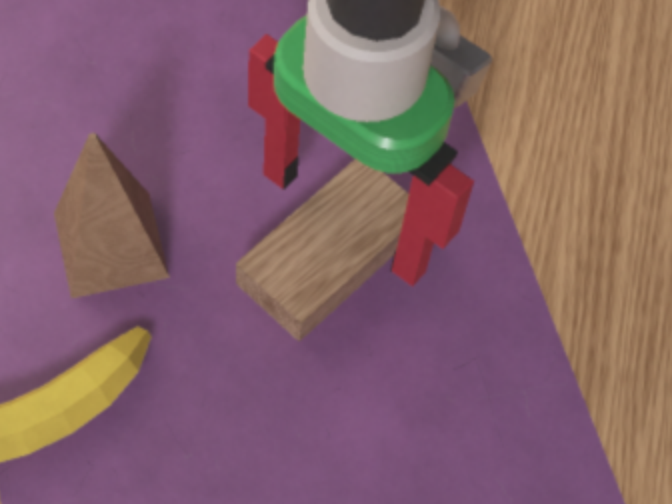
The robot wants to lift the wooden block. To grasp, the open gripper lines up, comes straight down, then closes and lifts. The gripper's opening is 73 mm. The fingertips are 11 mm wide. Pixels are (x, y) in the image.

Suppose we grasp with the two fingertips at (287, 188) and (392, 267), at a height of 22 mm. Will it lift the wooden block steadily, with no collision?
Yes.
